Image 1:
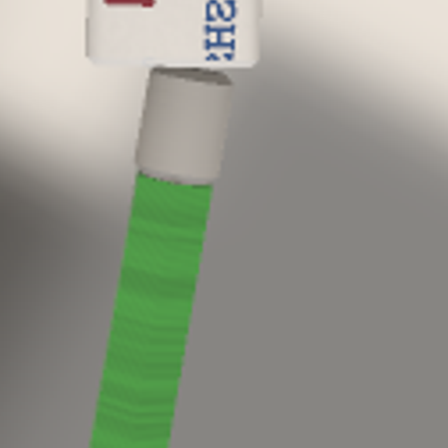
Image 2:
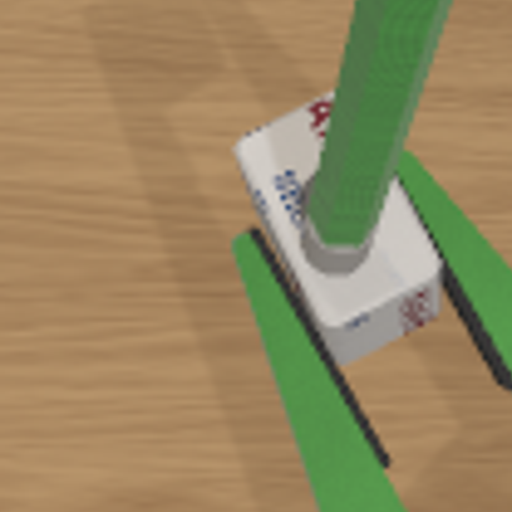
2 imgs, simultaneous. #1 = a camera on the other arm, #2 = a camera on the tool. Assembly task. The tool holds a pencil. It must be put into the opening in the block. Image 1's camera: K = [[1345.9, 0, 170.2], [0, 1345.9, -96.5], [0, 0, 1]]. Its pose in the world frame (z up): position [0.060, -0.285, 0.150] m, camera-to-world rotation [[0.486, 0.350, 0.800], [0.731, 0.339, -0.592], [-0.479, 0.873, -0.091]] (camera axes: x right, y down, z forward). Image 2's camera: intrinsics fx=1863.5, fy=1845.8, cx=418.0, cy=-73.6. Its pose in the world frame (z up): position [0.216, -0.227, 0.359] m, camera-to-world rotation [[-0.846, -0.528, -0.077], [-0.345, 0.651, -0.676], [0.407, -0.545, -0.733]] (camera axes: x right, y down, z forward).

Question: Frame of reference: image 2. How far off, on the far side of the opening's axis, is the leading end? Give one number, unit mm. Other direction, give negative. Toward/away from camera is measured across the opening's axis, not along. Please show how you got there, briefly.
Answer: Image 2: leading end at x=335, y=245, opening at x=336, y=202
Image 1: leading end at x=193, y=68, opening at x=165, y=58
Let g be the gap along the axis, d the offset away from image 2's camera, and s the offset to the right in image 2
s ≈ -1.2 mm
In image 2 it looks -5.5 mm out along the axis: 0.27 g + 0.96 d + 0.01 s = -5.5
In image 1 it looks 1.0 mm out along the axis: 1.0 g - 0.05 d + 0.02 s = 1.0
Solving: g = 0.7 mm, d = -5.9 mm
So: -5.9
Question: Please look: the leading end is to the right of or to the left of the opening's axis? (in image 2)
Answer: Left
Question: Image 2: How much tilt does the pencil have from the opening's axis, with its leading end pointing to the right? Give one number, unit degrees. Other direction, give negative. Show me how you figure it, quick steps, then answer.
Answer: Leading end at x=335, y=245
50 mm back along its center line: x=375, y=102
If it were straight, that would be at x=311, y=131
The difference has a component of 69.0 px to the right
At about 9.24 px/mm, that's 69.0 / 9.24 = 7.5 mm
Its back end leans asin(7.5 / 50) = 9° that way, so its leading end points to the left
So: -9
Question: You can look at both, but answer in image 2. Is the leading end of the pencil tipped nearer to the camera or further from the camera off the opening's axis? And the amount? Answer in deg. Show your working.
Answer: Leading end at x=335, y=245
50 mm back along its center line: x=375, y=102
If it were straight, that would be at x=311, y=131
The difference has a component of 17.5 px further from the camera
At about 8.73 px/mm, that's 17.5 / 8.73 = 2.0 mm
Its back end leans asin(2.0 / 50) = 2° that way, so its leading end points nearer to the camera
So: 2° nearer
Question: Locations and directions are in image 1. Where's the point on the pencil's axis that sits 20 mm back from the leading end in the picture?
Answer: x=161, y=254
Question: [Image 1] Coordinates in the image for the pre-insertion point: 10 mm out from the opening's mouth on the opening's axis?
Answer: x=163, y=149
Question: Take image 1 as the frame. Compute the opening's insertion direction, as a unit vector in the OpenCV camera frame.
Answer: [0.02, -1.00, 0.06]
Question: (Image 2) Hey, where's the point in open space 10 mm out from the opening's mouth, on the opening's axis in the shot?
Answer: x=332, y=182
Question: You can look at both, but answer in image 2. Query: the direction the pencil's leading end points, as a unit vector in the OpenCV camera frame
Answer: [-0.13, 0.46, 0.88]
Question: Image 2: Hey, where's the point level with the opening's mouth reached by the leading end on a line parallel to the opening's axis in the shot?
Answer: x=335, y=246
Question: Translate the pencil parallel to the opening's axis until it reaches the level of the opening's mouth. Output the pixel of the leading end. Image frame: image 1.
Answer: x=193, y=62
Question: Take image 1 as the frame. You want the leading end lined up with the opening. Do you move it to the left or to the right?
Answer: Left
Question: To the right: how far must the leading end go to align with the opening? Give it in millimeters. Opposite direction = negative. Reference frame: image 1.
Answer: -3.1
